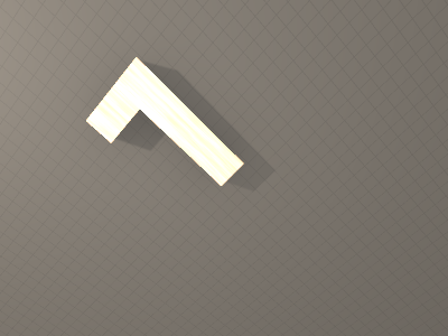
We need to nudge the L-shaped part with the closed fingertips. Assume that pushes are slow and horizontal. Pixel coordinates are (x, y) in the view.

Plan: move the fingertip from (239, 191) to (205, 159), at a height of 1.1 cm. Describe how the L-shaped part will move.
It slides along with almost no turn.
